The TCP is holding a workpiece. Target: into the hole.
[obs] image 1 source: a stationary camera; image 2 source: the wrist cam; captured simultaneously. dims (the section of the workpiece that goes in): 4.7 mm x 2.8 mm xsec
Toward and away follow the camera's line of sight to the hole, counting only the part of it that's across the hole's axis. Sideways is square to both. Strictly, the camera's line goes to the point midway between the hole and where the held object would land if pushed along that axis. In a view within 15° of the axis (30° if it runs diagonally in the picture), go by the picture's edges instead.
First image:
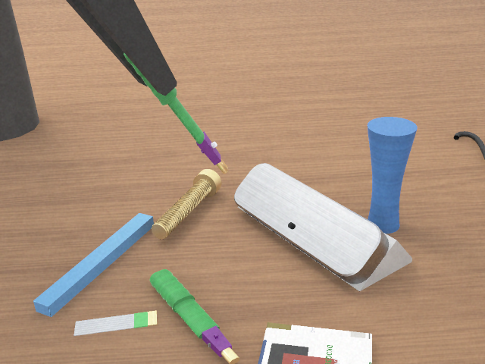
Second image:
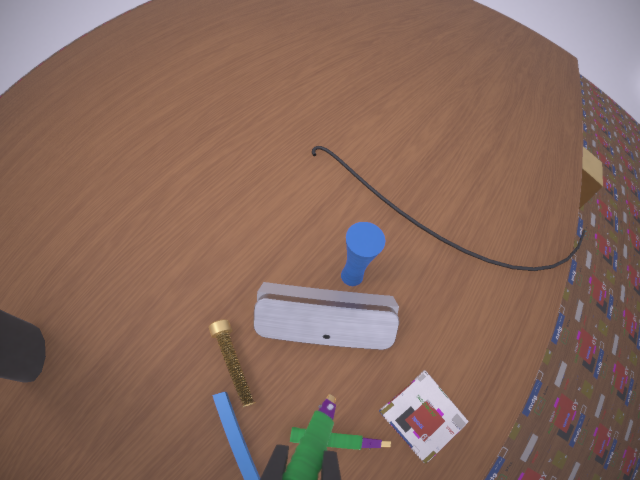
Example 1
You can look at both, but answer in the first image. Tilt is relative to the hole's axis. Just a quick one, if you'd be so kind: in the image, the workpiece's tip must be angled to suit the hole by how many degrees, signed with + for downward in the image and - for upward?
-9°
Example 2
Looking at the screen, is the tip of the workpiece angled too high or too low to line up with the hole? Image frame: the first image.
Too low
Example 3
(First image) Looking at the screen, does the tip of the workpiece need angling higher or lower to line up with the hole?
Higher
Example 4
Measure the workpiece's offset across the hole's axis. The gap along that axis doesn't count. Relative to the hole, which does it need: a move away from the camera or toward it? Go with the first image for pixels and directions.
away
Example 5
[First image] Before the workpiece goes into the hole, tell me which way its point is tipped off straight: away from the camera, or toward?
Toward
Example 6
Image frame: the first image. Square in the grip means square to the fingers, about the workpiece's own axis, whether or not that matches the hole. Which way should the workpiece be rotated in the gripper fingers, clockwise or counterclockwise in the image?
Counterclockwise
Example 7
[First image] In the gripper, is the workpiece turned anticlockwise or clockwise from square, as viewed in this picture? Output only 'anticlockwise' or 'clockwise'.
clockwise
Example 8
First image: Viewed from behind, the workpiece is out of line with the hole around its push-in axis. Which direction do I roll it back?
Counterclockwise
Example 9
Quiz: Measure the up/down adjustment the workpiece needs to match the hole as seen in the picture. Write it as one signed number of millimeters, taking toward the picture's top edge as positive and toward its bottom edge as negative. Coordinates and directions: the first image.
+1.3 mm
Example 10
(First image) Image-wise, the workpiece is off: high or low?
Low
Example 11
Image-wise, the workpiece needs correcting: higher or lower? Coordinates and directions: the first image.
Higher
